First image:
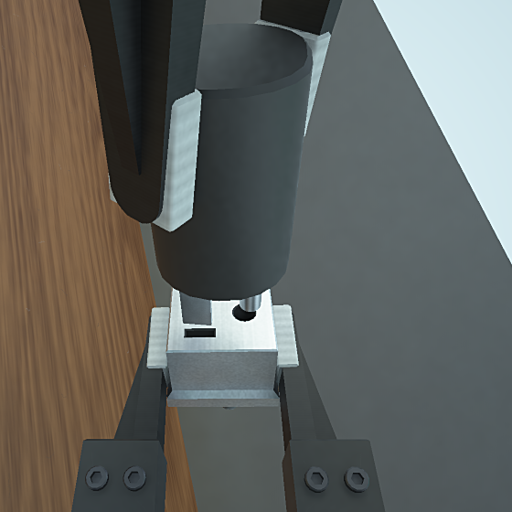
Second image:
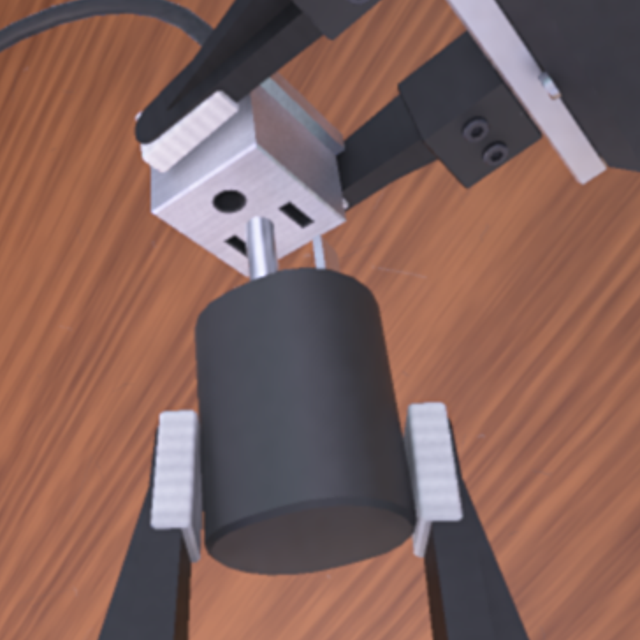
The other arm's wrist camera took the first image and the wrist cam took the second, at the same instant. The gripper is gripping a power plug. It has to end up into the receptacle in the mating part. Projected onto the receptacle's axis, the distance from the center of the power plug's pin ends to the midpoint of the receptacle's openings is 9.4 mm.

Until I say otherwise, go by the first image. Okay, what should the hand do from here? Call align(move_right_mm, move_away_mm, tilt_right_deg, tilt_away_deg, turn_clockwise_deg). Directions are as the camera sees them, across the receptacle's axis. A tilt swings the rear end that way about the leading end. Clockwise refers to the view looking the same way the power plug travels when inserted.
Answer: align(-0.8, 5.6, 0, 0, -7)
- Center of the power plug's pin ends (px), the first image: (224, 303)
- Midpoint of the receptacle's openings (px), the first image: (220, 312)
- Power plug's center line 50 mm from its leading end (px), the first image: (220, 73)
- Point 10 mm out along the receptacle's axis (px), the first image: (220, 284)
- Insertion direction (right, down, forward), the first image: [0.06, 0.71, 0.70]
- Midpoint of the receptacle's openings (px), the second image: (251, 218)
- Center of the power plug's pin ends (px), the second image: (277, 242)
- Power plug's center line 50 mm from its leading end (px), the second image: (309, 522)
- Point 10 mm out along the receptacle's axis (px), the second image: (255, 262)
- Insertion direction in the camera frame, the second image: [-0.08, -0.86, 0.51]
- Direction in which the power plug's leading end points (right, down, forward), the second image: [-0.08, -0.86, 0.51]
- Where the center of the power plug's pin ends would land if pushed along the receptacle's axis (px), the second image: (272, 200)
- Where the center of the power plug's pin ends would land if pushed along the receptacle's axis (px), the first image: (224, 330)
